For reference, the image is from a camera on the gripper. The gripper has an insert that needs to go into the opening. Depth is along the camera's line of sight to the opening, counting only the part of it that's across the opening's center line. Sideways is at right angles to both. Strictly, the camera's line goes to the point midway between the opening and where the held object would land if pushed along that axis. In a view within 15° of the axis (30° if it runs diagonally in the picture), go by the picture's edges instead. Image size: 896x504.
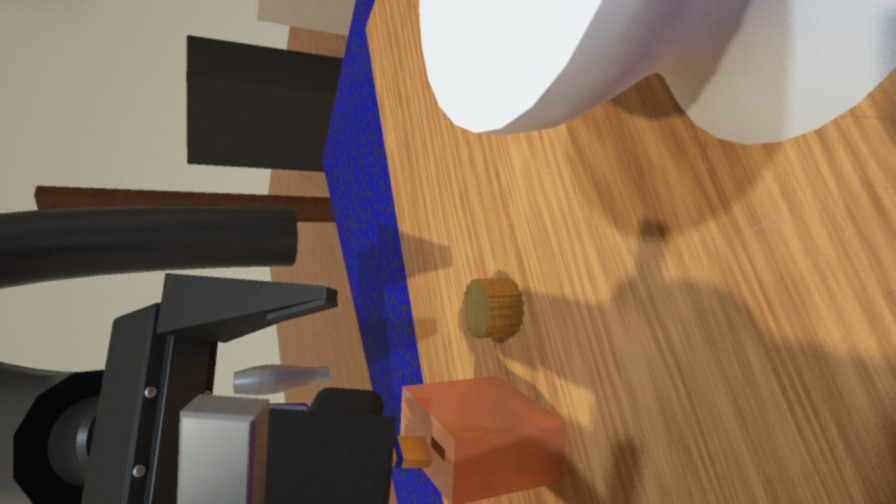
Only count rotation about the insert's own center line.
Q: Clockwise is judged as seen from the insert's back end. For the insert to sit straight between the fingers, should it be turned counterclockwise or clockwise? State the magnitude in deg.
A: counterclockwise, 16.6°
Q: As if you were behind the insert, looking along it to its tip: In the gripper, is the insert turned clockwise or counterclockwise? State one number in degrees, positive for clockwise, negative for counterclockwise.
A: +16.6
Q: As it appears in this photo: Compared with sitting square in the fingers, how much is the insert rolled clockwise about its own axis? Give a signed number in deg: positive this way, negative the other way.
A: +16.6
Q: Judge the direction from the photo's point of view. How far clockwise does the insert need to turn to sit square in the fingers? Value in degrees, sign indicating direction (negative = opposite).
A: -16.6
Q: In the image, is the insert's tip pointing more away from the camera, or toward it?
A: away
